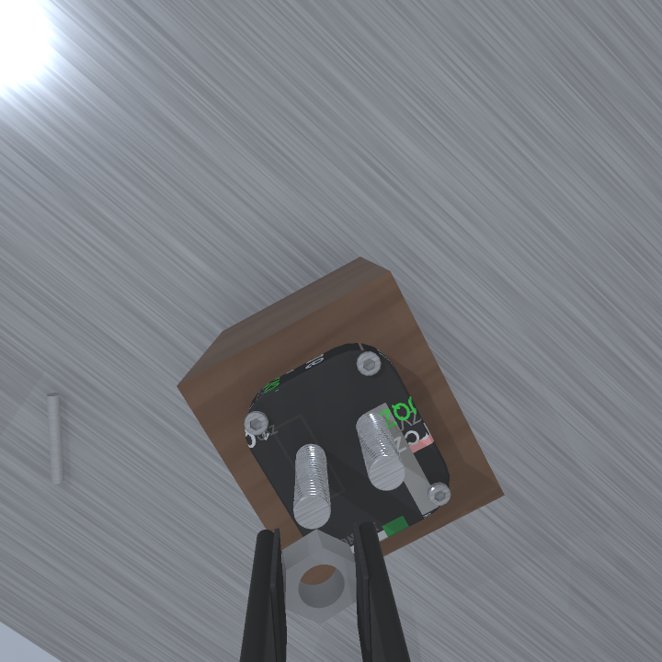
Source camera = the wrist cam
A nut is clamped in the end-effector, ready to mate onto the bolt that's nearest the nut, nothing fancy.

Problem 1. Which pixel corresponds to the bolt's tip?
(312, 512)
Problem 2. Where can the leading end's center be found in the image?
(315, 564)
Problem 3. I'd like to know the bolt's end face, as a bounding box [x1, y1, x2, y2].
[294, 496, 330, 529]
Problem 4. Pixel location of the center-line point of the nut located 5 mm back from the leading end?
(319, 580)
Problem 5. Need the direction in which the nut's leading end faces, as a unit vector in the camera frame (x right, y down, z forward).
[-0.19, -0.14, 0.97]
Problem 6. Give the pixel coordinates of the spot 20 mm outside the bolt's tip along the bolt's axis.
(313, 574)
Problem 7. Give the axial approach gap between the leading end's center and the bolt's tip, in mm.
10.9 mm
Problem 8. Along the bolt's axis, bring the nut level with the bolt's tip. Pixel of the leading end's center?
(314, 532)
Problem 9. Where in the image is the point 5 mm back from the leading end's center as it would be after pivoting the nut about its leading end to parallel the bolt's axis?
(315, 581)
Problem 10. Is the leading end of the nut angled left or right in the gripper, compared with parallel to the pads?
Left
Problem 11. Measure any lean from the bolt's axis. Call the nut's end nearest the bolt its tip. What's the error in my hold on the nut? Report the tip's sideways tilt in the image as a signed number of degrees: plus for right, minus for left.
-8°
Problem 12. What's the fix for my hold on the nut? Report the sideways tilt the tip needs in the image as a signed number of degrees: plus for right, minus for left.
8°
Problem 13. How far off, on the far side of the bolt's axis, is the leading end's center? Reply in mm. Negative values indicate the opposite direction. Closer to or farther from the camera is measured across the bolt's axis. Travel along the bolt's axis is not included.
4.5
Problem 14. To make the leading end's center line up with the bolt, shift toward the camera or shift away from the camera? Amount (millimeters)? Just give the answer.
Toward, 4.5 mm
